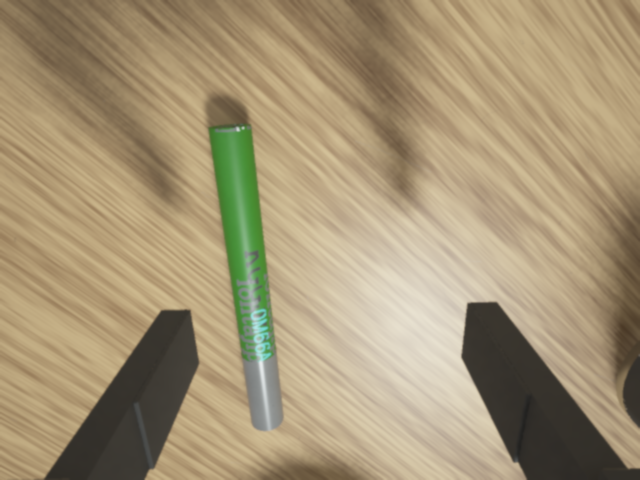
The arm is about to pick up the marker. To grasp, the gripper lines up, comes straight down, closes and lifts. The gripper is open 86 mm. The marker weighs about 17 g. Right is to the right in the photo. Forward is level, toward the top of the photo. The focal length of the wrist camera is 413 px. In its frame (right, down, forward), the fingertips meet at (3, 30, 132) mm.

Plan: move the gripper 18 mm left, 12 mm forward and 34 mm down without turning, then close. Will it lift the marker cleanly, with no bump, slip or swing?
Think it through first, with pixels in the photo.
Open fingertips: (172, 260) and (393, 254)
Their height above the table: 19 mm
Way in: clear.
Between the pads: nothing. They close 3 mm short of it.
Answer: No

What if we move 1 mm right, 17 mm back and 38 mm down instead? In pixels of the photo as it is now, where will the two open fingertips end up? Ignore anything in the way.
(227, 317) and (431, 312)

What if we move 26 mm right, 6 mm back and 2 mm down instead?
(276, 347) and (538, 341)

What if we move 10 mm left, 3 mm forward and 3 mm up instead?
(159, 334) and (434, 328)
